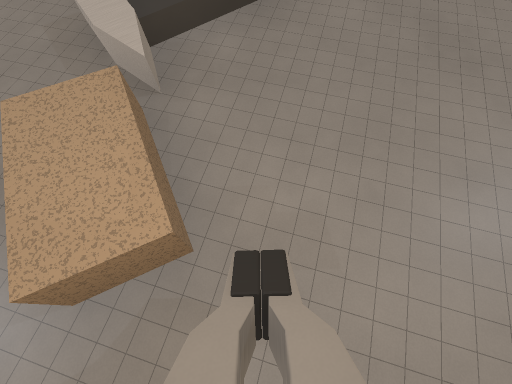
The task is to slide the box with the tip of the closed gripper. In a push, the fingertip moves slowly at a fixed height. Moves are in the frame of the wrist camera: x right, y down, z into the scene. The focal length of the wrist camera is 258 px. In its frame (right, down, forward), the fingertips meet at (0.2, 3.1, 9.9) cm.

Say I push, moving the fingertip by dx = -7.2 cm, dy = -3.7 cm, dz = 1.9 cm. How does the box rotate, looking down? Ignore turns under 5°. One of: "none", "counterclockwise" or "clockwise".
clockwise

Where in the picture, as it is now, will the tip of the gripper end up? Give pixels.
(102, 178)
